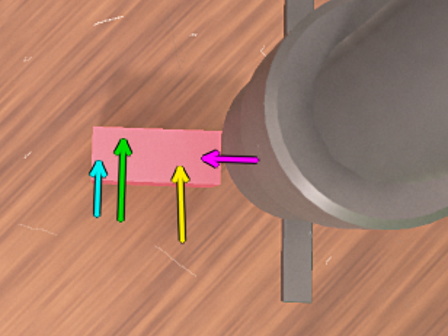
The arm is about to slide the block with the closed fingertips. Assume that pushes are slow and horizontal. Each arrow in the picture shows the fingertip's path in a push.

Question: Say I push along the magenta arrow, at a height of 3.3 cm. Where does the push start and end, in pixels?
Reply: From [256, 160] to [204, 158]

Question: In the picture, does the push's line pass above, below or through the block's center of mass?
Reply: Through it

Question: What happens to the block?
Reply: It slides along with almost no turn.
